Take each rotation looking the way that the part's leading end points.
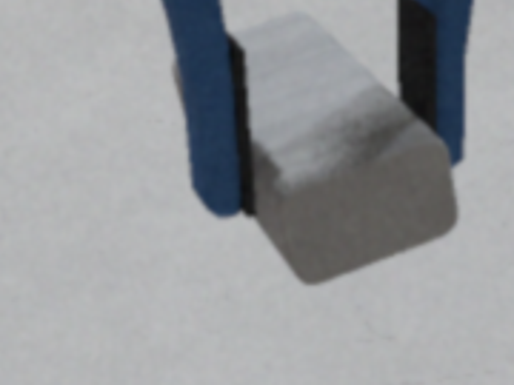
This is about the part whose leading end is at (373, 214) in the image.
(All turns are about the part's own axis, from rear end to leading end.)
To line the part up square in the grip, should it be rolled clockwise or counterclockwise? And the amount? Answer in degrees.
Counterclockwise, 10 deg

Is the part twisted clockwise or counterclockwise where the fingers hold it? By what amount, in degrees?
Clockwise, 10 deg
